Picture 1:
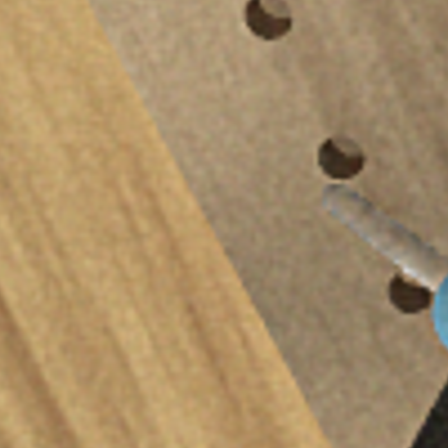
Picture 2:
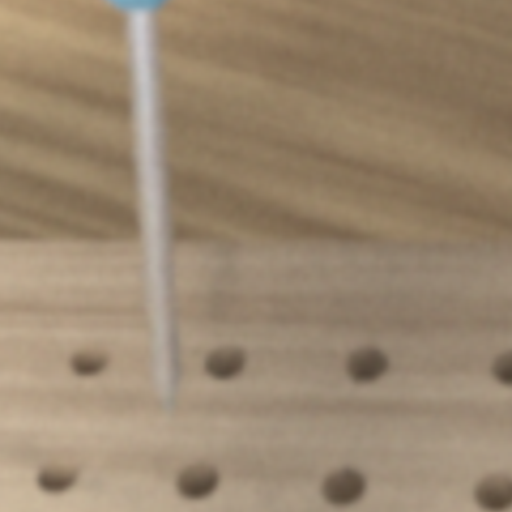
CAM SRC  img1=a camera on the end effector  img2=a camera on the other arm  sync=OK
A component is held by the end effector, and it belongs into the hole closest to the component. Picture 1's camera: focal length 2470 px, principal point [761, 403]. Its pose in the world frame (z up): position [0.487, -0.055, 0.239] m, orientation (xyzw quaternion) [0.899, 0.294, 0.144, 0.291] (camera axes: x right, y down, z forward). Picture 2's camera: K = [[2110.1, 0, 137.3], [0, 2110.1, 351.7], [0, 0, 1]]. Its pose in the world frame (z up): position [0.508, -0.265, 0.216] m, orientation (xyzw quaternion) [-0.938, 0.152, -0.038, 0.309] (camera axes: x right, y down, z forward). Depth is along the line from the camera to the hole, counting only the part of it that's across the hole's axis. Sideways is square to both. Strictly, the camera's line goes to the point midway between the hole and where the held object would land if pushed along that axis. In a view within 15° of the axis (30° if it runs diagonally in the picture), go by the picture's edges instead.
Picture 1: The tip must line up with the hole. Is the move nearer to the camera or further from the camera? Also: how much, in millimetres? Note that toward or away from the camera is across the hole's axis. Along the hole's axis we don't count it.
Further, 0.6 mm
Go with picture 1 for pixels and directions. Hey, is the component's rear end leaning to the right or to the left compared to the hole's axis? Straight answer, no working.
Right
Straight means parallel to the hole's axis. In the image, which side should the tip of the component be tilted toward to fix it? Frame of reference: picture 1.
Right
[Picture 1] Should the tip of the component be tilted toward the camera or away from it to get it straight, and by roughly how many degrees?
Toward the camera, 18°
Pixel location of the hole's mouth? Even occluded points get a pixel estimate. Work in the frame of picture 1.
[340, 158]
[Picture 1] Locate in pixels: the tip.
[324, 188]
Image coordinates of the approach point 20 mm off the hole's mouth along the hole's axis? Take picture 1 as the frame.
[303, 239]
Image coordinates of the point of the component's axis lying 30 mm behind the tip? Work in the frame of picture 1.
[435, 271]
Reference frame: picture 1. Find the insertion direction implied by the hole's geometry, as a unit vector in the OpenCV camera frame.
[0.00, -0.43, 0.90]
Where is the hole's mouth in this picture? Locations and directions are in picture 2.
[197, 481]
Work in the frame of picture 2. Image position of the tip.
[168, 418]
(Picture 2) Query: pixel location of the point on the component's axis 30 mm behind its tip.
[148, 109]
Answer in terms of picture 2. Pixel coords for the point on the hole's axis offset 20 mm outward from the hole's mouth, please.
[146, 352]
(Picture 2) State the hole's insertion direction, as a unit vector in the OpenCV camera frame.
[0.25, 0.61, 0.75]
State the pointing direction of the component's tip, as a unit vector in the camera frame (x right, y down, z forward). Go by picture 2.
[0.07, 0.90, 0.44]
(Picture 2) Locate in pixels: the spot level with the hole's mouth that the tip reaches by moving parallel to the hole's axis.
[192, 478]
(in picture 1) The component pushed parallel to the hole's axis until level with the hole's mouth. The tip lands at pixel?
[341, 151]
